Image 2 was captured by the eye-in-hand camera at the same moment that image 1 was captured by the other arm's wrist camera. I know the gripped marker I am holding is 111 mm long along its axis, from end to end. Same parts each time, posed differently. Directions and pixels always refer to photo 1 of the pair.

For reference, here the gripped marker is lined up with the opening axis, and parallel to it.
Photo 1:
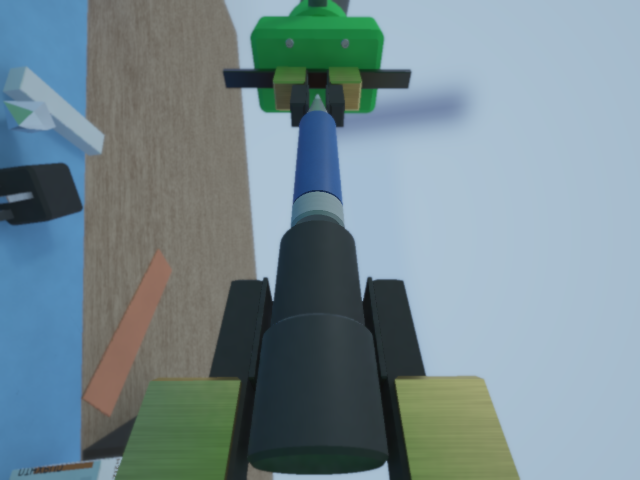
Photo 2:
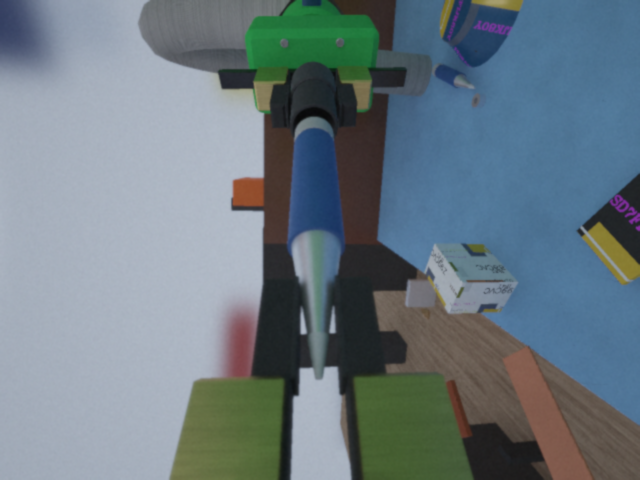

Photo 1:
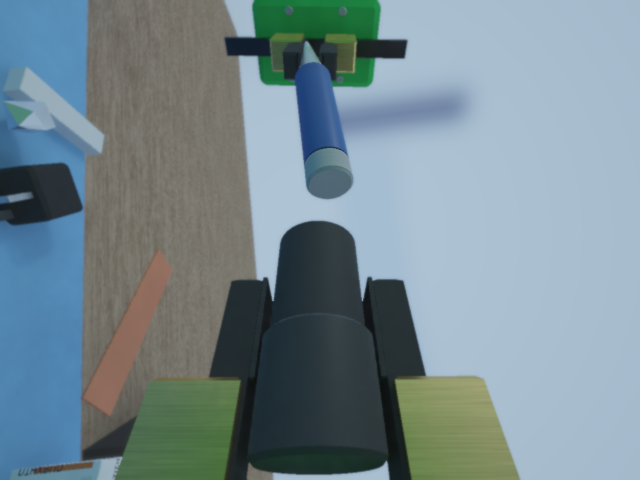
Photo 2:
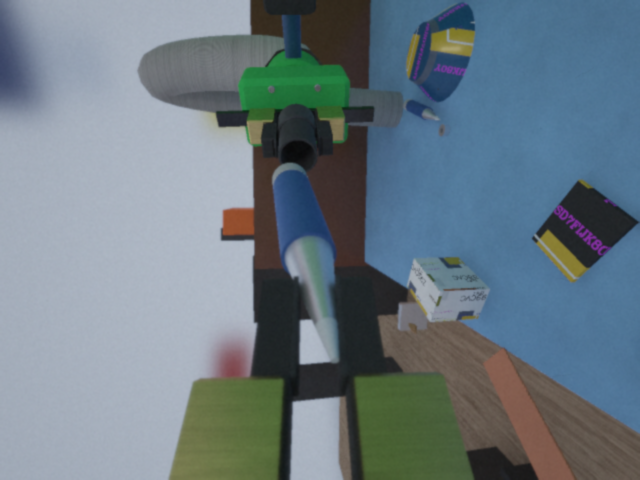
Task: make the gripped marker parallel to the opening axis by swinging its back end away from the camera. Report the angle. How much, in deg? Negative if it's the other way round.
10
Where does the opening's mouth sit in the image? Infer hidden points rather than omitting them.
[317, 246]
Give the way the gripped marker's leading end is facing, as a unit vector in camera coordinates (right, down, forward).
[0.11, 0.83, -0.55]

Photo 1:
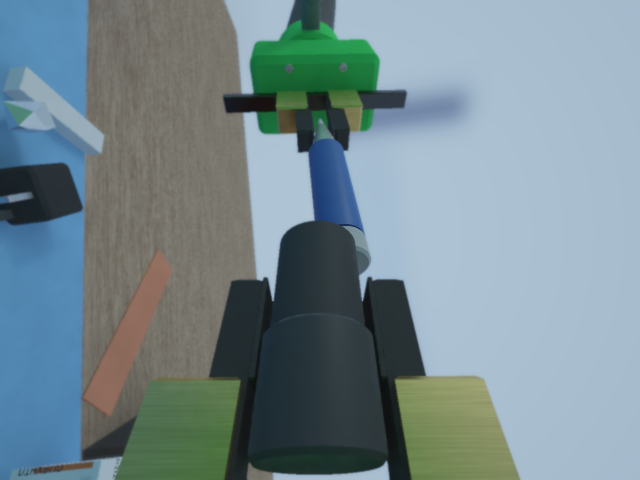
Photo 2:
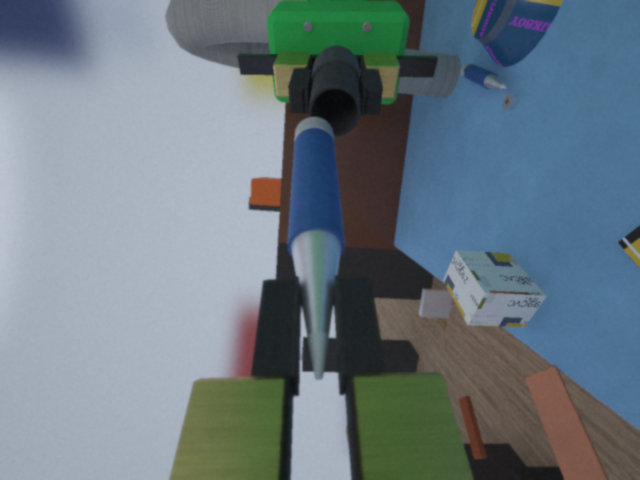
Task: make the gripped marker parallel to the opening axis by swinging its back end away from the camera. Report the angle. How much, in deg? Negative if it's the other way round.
0
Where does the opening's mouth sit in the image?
[317, 246]
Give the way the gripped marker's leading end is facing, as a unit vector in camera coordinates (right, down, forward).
[0.08, 0.71, -0.70]

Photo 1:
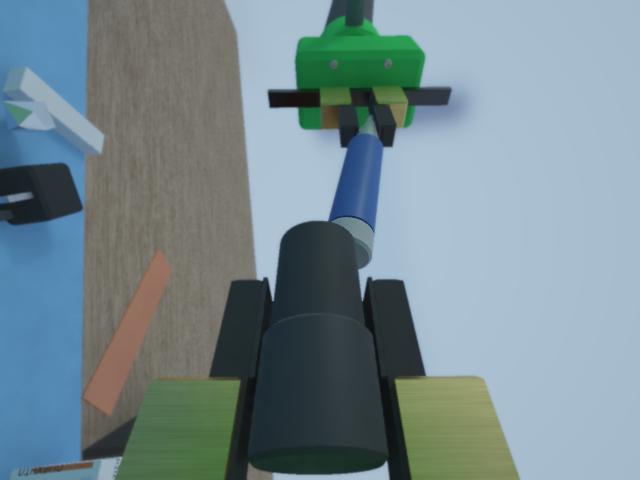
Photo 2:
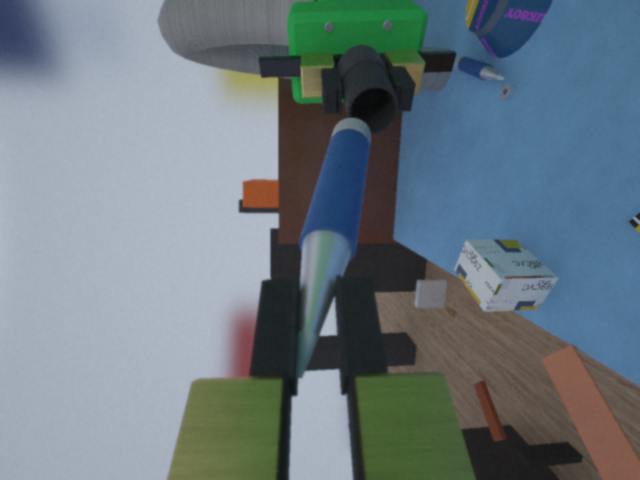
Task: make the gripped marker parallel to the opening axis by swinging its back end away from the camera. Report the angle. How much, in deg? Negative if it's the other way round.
-1
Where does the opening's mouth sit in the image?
[317, 246]
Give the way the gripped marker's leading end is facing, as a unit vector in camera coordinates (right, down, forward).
[-0.19, 0.70, -0.69]

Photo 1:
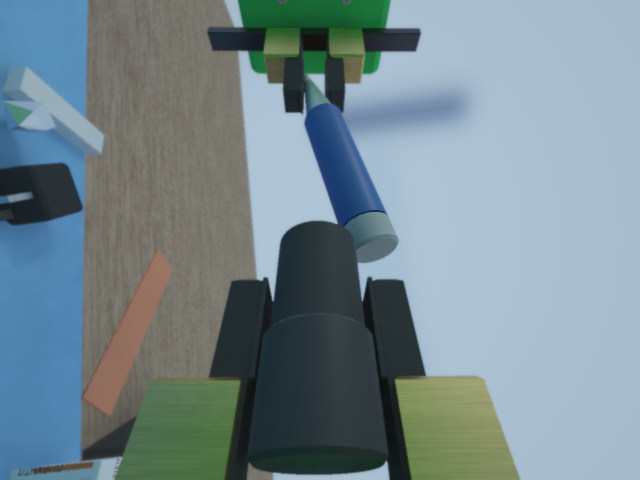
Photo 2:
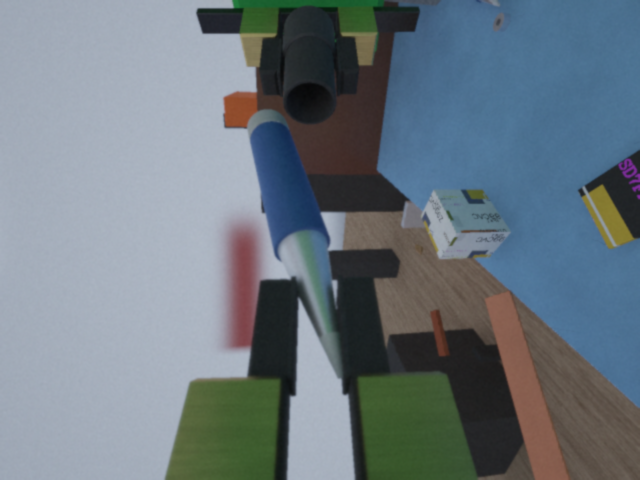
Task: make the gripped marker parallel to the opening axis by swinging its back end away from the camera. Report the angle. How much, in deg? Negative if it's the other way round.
14
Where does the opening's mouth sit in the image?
[317, 246]
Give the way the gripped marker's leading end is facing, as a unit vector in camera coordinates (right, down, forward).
[0.24, 0.82, -0.52]
